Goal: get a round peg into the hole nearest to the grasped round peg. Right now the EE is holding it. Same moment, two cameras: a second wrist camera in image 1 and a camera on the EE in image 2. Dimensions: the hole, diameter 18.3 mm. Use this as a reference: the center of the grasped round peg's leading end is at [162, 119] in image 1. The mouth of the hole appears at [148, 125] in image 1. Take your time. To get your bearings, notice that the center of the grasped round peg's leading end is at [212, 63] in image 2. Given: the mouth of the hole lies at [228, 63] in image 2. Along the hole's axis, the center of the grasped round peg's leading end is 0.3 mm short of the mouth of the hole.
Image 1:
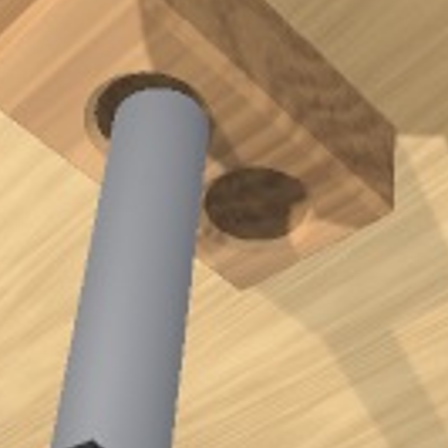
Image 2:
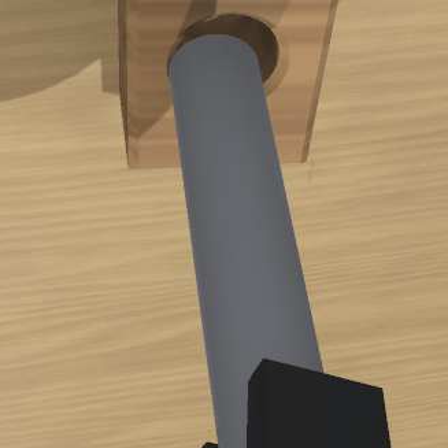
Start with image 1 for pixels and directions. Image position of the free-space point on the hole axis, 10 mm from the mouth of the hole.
[140, 169]
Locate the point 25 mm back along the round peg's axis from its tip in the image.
[144, 233]
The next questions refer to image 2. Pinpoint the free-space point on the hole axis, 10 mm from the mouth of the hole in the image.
[237, 103]
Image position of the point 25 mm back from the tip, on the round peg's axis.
[230, 168]
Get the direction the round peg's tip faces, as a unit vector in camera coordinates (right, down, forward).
[-0.15, -0.82, 0.56]
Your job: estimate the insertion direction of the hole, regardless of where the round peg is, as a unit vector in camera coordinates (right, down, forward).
[-0.17, -0.82, 0.55]
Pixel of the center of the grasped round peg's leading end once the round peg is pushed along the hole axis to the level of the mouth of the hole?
[212, 62]
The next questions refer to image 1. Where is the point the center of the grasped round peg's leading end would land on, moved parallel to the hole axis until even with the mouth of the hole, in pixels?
[162, 118]
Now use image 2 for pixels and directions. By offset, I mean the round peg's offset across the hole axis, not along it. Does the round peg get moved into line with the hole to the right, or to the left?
right
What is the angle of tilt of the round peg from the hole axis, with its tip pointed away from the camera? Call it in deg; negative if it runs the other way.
0
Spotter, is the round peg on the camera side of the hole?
Yes
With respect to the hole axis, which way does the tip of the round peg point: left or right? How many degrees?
1° right
